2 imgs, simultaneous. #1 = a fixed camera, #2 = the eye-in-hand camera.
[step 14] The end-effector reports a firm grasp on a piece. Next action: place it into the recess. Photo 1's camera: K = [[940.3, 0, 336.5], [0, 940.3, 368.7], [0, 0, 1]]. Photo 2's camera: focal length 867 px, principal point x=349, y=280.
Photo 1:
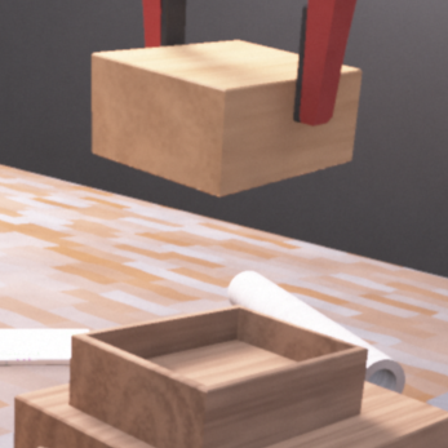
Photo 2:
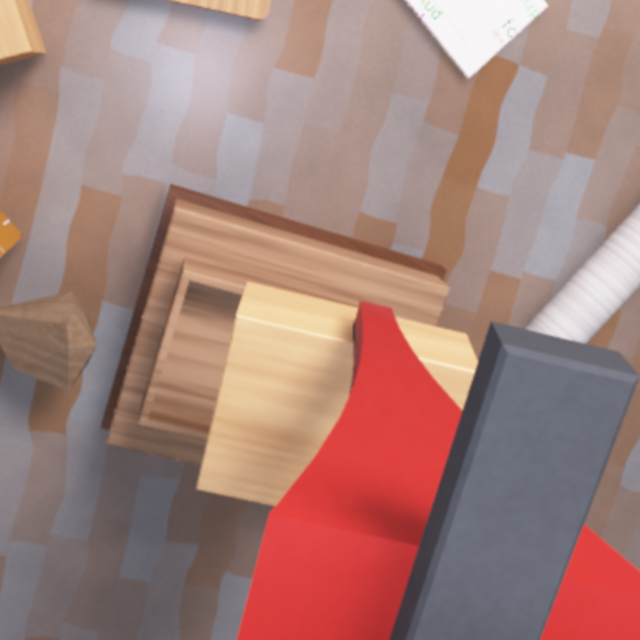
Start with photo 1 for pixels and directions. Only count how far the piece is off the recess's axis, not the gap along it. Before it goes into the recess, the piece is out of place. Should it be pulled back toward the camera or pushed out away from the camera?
Pulled back

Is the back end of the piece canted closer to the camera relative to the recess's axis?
Yes

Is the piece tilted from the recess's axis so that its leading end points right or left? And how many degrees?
Right, 1°

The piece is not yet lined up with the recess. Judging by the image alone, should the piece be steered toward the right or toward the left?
Toward the right

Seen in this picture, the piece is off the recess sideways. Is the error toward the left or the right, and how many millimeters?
Toward the left, 3.4 mm

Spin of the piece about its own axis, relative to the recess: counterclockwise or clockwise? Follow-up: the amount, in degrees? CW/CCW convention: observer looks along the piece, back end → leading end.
Counterclockwise, 4°

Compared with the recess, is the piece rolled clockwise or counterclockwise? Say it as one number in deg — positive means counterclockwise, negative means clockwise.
4

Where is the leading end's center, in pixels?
x=227, y=157

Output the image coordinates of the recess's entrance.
x=225, y=341

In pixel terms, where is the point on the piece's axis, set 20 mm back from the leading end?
x=231, y=80

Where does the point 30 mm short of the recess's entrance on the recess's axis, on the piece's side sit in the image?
x=235, y=227

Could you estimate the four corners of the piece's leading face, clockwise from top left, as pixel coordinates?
x=92, y=153, x=233, y=126, x=351, y=161, x=219, y=197

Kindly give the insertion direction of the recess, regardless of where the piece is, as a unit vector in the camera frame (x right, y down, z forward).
[-0.12, 0.94, 0.31]

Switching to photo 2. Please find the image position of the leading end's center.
x=336, y=387

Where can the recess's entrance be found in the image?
x=259, y=374

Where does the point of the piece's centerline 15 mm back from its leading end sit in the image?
x=336, y=413

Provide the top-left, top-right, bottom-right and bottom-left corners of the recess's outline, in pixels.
x=189, y=280, x=369, y=329, x=324, y=461, x=147, y=419

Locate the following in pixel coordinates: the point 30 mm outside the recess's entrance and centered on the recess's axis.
x=267, y=412

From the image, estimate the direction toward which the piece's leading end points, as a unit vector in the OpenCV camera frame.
[-0.01, -0.29, 0.96]

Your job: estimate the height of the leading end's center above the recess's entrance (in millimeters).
44.9 mm

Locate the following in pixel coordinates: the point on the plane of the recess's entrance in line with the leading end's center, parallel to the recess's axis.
x=313, y=334

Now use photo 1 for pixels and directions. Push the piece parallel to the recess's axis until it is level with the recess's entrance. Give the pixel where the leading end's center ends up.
x=214, y=319

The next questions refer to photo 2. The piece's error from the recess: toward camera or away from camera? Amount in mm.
Toward camera, 7.1 mm.
